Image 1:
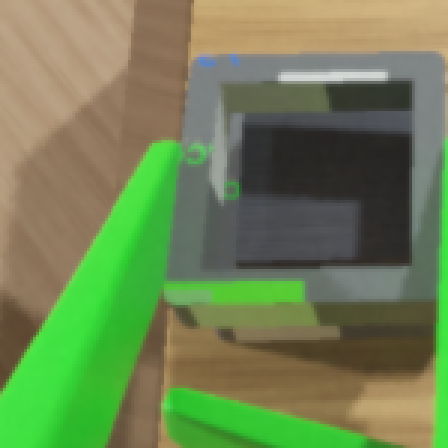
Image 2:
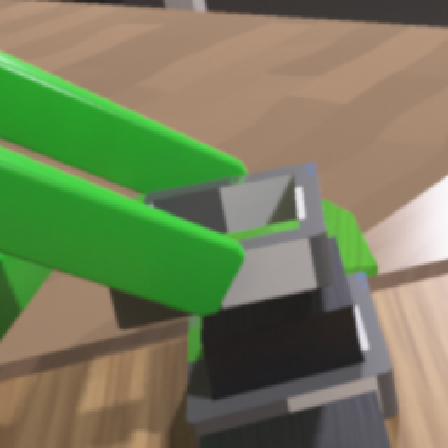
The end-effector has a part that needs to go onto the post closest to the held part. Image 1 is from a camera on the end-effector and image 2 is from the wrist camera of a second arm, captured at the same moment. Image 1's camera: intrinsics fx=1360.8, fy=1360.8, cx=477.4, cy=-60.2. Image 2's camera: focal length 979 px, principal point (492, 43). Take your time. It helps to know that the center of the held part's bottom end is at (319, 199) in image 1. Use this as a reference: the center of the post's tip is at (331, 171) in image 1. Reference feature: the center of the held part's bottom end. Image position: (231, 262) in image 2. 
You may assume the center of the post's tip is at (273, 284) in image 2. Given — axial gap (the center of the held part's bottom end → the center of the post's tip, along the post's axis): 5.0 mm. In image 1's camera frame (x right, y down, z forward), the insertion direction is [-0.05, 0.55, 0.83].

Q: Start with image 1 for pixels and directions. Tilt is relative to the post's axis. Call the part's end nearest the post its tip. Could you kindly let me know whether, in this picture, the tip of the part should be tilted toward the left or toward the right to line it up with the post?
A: The tip should be tilted toward the left.
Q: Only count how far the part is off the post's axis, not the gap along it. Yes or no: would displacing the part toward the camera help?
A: No
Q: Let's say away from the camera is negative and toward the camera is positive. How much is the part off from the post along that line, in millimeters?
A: +5.6 mm
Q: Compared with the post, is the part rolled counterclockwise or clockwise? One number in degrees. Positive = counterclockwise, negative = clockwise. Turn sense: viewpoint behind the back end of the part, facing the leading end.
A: -2
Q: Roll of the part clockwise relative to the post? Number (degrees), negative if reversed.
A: 2
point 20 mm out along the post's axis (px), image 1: (325, 99)
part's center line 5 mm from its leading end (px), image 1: (315, 182)
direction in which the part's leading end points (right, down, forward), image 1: [0.01, 0.55, 0.83]
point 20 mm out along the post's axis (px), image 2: (251, 172)
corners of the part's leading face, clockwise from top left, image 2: (141, 242), (322, 205), (336, 285), (116, 333)
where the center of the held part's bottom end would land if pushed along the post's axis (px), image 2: (237, 289)
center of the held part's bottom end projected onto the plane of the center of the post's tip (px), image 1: (321, 215)
